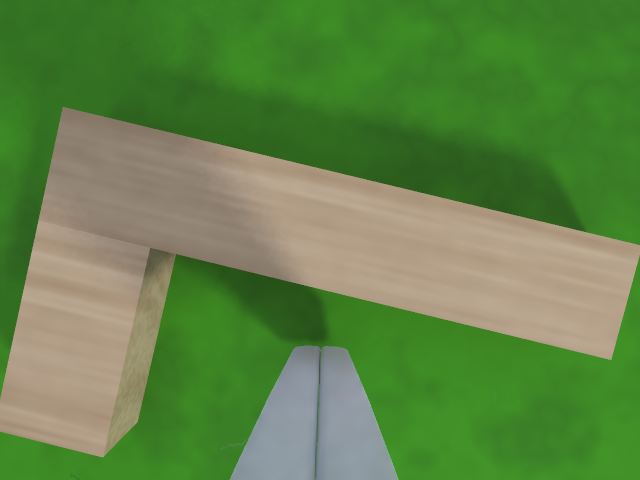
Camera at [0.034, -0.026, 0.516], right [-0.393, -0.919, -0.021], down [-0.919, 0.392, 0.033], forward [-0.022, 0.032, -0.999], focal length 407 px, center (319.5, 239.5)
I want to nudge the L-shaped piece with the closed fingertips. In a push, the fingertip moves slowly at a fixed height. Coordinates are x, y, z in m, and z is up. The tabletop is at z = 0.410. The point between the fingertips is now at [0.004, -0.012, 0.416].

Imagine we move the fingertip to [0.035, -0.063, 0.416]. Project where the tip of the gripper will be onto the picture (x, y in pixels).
[465, 161]

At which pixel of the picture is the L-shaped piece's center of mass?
[268, 259]

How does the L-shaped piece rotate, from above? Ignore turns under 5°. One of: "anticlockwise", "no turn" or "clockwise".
anticlockwise

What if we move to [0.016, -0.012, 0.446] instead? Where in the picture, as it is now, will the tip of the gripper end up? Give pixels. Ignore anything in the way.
[289, 350]

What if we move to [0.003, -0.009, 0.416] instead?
[312, 367]
